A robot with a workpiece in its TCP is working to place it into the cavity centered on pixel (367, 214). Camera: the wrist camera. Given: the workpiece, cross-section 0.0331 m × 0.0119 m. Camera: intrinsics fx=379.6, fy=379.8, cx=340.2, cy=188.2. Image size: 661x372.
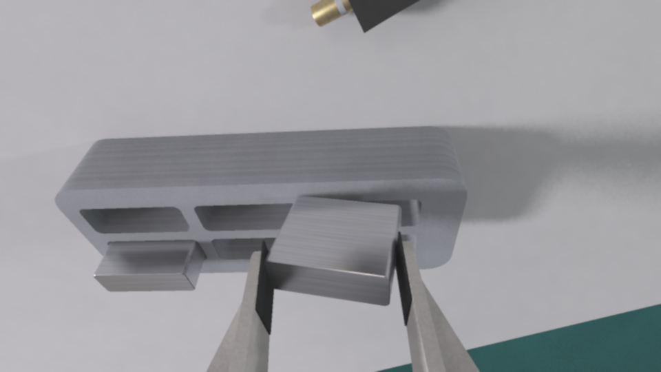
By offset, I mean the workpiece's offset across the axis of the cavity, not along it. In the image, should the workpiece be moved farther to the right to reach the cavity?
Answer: Yes
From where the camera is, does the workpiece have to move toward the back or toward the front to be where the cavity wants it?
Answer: back
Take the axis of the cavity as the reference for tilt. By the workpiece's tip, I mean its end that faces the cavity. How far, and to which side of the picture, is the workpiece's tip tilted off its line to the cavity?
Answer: 11.6° to the right
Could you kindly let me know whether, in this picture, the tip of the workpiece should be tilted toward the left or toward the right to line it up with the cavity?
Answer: The tip should be tilted toward the left.
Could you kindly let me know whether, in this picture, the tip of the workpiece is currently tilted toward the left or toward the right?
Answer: The tip is tilted toward the right.
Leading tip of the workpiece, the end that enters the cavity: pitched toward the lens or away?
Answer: Away
